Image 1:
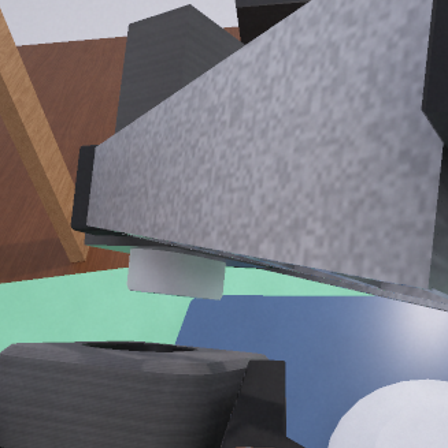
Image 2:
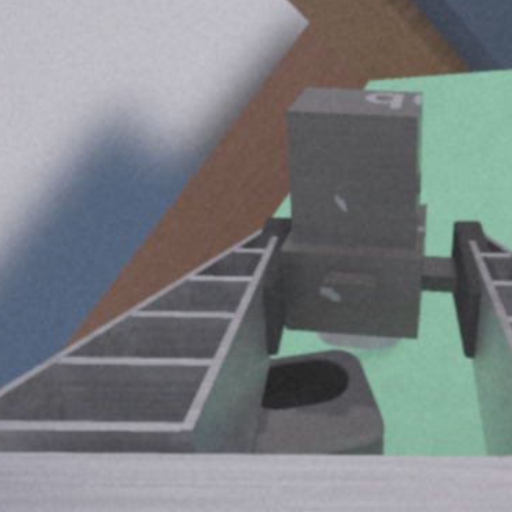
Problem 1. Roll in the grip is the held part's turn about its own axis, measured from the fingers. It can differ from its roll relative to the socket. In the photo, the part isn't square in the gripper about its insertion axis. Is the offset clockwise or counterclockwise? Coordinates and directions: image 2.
Clockwise
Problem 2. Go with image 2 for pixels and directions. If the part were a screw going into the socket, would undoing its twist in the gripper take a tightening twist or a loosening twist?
It would take a loosening twist of 6 degrees.
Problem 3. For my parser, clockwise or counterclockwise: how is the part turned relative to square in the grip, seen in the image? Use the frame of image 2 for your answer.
clockwise
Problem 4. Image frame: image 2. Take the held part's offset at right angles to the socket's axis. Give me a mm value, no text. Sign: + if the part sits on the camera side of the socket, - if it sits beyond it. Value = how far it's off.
-5.3
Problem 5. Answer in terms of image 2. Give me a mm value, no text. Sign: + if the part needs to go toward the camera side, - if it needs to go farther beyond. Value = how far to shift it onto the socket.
5.3
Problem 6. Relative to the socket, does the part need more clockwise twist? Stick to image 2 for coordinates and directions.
No.
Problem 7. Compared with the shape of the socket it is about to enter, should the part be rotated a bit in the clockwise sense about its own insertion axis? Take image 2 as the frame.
No
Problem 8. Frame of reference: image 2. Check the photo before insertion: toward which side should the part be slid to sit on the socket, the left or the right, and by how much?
The left, 16.1 mm
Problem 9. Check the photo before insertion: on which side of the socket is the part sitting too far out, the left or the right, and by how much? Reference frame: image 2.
The right, 16.1 mm
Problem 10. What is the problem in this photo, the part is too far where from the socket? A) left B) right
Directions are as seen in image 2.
B
